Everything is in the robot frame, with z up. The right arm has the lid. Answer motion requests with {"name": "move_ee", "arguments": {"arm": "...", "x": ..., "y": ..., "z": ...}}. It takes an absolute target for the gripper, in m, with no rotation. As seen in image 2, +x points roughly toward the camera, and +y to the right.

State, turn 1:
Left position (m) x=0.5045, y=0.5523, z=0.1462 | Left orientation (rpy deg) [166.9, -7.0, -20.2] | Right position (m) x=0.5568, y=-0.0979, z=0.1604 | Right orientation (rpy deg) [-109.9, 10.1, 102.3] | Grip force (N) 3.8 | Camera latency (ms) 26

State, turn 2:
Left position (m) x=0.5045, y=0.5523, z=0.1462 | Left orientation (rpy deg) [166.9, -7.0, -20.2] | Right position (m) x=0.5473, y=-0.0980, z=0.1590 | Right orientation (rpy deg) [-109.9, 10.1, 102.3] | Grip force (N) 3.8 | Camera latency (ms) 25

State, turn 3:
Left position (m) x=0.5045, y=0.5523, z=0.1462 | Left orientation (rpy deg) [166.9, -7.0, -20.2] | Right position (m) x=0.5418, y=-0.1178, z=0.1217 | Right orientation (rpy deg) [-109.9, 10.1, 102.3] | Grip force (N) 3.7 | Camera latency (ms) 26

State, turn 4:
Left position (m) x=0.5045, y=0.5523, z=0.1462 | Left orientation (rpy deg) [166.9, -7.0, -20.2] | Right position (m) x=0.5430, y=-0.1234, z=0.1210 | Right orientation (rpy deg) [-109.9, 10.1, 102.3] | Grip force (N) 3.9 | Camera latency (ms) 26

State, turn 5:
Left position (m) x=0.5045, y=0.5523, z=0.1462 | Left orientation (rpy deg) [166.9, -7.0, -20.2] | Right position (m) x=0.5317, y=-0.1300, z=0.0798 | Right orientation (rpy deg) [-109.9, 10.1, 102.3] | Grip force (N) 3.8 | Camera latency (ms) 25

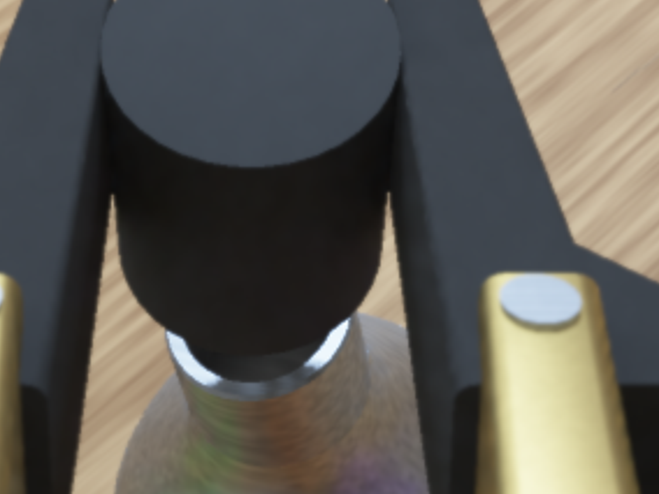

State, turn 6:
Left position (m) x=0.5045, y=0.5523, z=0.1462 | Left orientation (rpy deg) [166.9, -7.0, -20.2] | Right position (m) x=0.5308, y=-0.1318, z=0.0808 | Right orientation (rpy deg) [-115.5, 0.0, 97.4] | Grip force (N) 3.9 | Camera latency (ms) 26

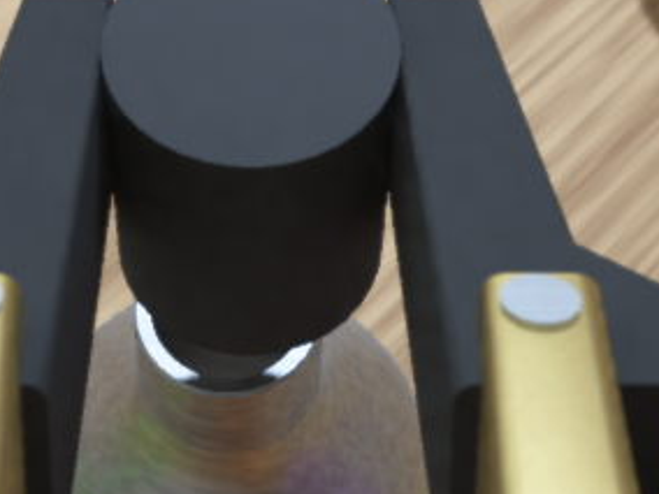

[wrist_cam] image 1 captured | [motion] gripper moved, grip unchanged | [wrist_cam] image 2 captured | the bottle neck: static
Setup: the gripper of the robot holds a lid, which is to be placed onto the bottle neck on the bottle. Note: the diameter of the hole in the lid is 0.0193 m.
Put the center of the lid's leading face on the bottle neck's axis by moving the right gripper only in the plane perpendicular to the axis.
{"name": "move_ee", "arguments": {"arm": "right", "x": 0.5288, "y": -0.1341, "z": 0.0808}}
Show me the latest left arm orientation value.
[166.9, -7.0, -20.2]
